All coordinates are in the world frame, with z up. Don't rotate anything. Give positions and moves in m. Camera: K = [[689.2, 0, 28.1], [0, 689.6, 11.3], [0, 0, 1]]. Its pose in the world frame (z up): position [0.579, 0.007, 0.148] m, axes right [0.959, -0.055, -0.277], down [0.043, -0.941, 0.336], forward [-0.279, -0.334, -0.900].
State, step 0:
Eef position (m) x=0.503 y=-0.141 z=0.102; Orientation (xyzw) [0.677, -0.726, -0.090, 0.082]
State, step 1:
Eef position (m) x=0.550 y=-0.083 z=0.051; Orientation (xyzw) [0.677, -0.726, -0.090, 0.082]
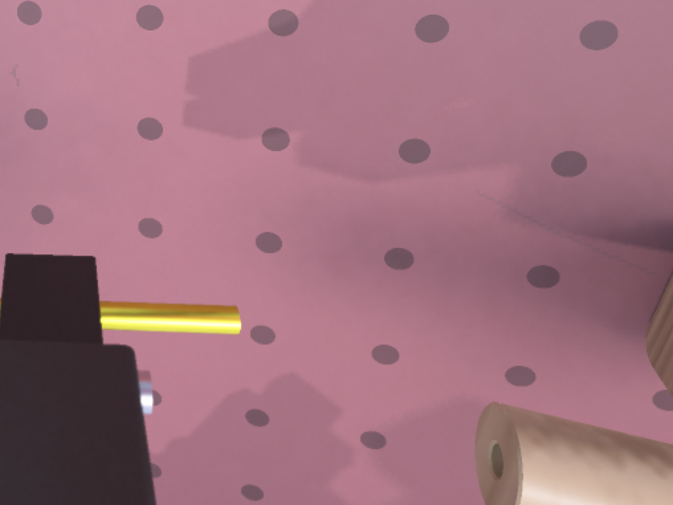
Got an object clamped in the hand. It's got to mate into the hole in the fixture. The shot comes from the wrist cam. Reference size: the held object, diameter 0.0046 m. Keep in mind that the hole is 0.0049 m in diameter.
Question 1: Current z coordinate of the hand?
0.051

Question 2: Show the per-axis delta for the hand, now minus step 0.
x=0.047 y=0.058 z=-0.051

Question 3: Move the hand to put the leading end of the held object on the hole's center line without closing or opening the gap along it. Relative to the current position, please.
x=-0.001 y=-0.011 z=0.005
